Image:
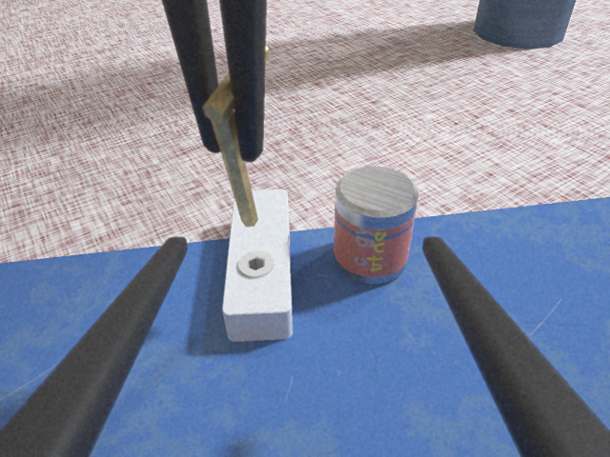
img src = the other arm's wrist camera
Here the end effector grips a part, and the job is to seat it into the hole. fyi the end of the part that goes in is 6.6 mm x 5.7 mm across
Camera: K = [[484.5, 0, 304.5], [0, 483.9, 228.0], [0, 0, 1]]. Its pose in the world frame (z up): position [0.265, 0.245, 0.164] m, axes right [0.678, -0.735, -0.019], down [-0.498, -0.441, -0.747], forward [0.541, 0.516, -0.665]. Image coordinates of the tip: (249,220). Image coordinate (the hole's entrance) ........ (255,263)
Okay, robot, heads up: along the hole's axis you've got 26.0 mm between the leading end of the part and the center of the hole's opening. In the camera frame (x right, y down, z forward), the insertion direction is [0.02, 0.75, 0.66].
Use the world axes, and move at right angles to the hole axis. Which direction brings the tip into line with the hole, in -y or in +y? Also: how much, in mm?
+y, 2.2 mm
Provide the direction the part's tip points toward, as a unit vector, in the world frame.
[0.27, 0.24, -0.93]
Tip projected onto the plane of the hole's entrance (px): (255,268)
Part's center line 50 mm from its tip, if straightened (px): (234,98)
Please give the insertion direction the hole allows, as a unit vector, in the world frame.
[0.00, 0.00, -1.00]
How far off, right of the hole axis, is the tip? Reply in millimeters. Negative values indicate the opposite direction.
-0.3
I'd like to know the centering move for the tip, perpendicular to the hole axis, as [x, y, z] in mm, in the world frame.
[2.0, 2.2, 0.0]
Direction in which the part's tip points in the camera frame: [0.02, 0.45, 0.89]
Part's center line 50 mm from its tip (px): (228,139)
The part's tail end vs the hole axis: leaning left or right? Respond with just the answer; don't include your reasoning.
Left
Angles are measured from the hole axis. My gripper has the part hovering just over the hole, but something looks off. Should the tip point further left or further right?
Further left.
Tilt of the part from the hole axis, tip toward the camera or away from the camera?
Away
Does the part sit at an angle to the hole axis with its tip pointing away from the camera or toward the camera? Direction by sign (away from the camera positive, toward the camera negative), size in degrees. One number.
21
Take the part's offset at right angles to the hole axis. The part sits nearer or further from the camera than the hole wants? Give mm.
Nearer, 3.0 mm.
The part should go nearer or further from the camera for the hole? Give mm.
Further, 3.0 mm.
